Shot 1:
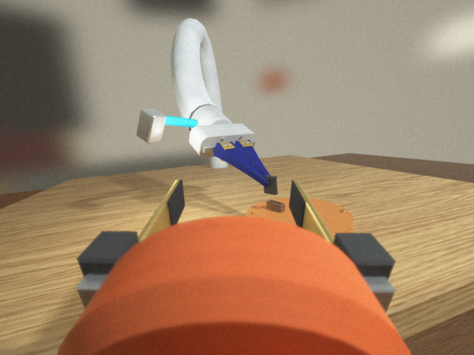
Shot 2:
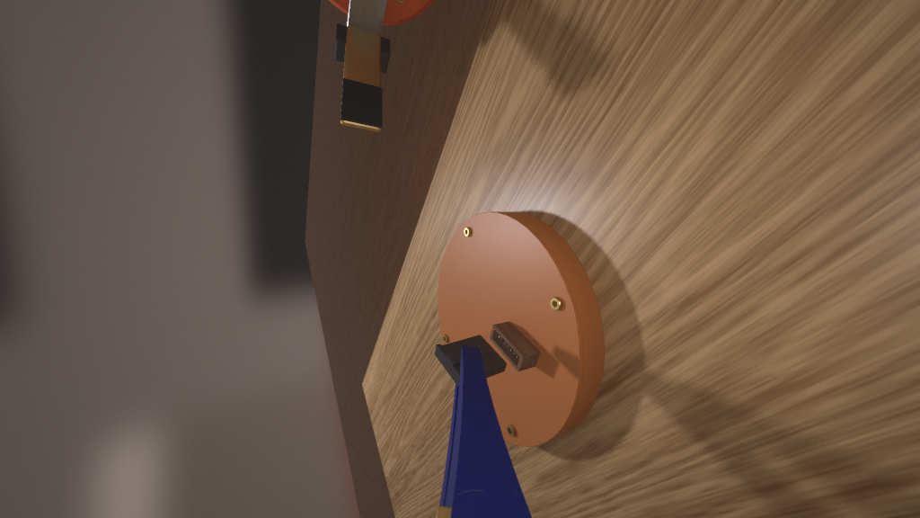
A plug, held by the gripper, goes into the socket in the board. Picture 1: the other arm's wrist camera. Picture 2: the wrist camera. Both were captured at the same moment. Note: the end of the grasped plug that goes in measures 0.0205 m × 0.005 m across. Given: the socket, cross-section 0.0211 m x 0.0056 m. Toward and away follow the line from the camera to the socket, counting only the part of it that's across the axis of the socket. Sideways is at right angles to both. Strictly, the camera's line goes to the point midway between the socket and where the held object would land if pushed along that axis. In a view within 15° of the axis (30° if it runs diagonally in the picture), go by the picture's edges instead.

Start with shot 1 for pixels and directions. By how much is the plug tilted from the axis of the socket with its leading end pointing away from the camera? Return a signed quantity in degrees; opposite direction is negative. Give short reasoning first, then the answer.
If it were straight, the plug would be seen about 73° from end-on
It's seen about 76° from end-on
Its rear end leans 76 - 73 = 3° further from the camera, so its leading end points nearer to the camera
Answer: -3
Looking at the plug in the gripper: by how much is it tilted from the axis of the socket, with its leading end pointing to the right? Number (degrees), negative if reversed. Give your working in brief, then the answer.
Leading end at (270, 193)
20 mm back along its center line: (269, 178)
If it were straight, that would be at (270, 178)
The difference has a component of 0.6 px to the left
At about 0.78 px/mm, that's 0.6 / 0.78 = 0.8 mm
Its rear end leans asin(0.8 / 20) = 2° that way, so its leading end points to the right
Answer: 2
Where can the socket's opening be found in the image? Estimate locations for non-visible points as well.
(275, 202)
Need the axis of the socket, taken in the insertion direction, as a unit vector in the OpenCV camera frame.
[0.07, 0.98, 0.21]
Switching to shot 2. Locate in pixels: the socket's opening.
(505, 347)
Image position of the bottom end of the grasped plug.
(492, 352)
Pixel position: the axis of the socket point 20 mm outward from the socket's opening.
(470, 356)
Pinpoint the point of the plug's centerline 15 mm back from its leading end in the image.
(465, 361)
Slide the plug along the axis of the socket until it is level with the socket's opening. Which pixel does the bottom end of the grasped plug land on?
(512, 346)
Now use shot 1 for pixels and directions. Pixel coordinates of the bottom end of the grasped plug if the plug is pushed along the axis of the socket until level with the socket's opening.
(271, 202)
